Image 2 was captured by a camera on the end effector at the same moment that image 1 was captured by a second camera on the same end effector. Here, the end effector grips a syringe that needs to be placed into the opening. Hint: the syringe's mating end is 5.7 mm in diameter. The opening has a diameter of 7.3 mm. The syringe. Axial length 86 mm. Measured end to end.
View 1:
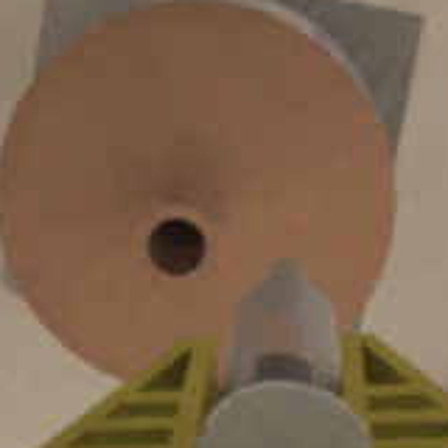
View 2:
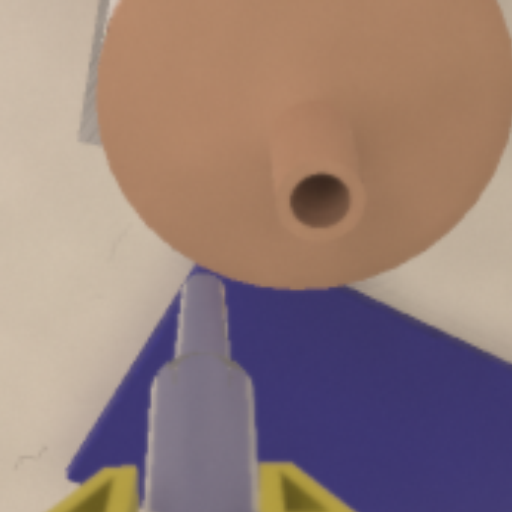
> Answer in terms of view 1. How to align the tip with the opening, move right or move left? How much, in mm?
Left, 13.9 mm
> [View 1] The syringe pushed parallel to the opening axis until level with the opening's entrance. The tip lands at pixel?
[289, 239]
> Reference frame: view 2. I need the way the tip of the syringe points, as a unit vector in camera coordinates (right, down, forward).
[-0.01, -0.53, 0.85]
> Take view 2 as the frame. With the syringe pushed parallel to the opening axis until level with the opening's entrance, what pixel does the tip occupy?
[204, 208]
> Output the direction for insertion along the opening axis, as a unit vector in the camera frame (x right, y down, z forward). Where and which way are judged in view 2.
[-0.01, -0.53, 0.85]
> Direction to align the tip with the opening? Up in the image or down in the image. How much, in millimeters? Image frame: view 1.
Down, 1.0 mm
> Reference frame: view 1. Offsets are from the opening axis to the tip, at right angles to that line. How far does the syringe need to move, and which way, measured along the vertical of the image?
1.0 mm toward the bottom
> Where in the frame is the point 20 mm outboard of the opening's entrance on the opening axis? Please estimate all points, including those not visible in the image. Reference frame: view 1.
[160, 284]
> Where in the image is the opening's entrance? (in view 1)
[176, 247]
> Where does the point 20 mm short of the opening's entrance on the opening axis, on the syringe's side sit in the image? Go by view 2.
[332, 281]
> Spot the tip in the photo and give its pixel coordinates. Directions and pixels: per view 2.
[203, 291]
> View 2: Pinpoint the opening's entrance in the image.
[320, 201]
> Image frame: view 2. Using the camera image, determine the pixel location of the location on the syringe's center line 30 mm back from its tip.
[201, 454]
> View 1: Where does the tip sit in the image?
[287, 277]
